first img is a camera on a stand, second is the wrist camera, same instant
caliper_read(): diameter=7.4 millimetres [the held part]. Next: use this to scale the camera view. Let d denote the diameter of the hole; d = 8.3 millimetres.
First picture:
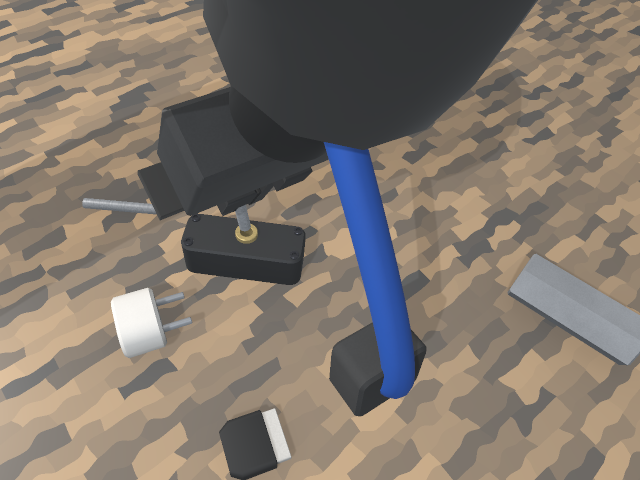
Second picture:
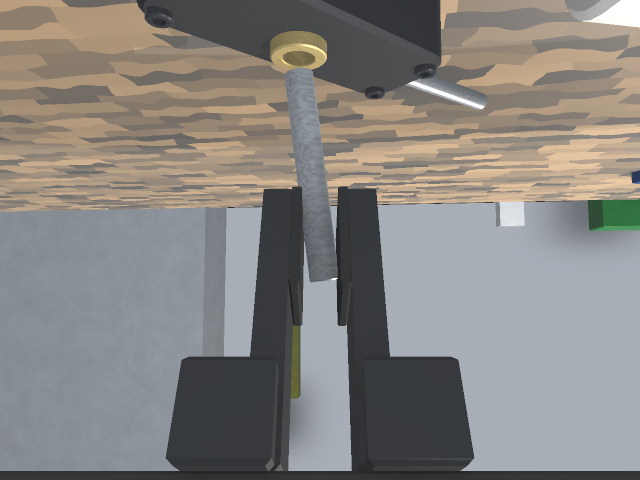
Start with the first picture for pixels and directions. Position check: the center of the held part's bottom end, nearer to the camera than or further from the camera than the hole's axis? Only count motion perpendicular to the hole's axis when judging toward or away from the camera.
further
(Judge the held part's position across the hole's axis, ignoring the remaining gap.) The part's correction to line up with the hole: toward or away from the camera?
Toward
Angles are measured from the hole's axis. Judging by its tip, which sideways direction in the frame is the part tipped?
Right
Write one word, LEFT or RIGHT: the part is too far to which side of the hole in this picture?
LEFT
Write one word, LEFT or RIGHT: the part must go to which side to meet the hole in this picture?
RIGHT
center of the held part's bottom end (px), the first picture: (245, 226)
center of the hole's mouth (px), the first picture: (246, 231)
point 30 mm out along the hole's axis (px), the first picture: (245, 201)
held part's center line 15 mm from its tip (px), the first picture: (241, 213)
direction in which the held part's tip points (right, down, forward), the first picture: [0.03, 0.54, 0.84]
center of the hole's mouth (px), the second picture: (298, 59)
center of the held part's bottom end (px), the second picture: (298, 74)
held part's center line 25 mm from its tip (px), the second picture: (310, 168)
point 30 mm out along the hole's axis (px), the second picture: (297, 173)
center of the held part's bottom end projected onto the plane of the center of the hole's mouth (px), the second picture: (298, 62)
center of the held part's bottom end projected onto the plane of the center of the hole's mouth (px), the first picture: (245, 229)
